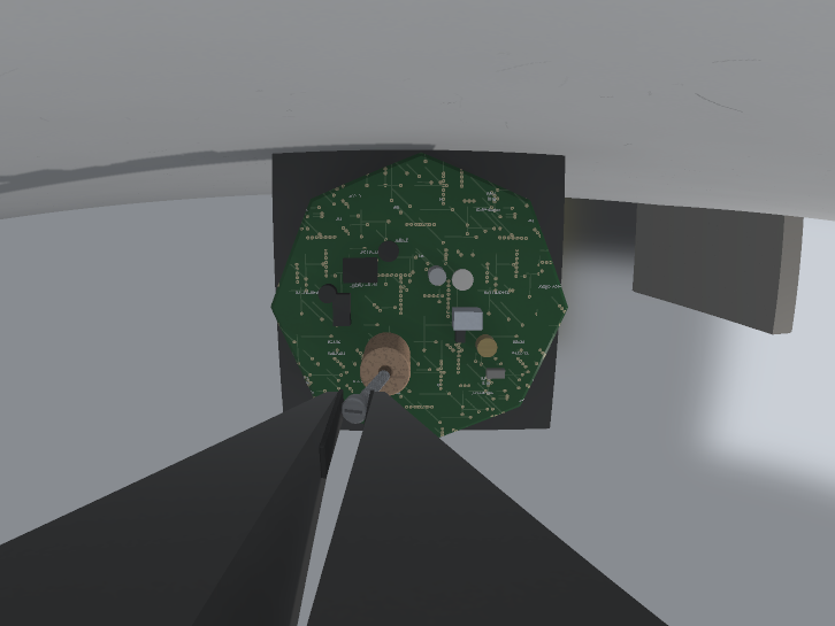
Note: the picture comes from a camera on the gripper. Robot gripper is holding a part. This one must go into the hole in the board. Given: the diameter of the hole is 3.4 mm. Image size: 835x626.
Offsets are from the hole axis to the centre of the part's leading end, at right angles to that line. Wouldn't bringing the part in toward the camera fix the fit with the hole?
Yes

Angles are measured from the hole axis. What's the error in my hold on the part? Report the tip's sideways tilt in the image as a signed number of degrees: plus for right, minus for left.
13°

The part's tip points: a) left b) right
b

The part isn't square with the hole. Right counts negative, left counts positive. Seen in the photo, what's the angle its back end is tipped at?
13°
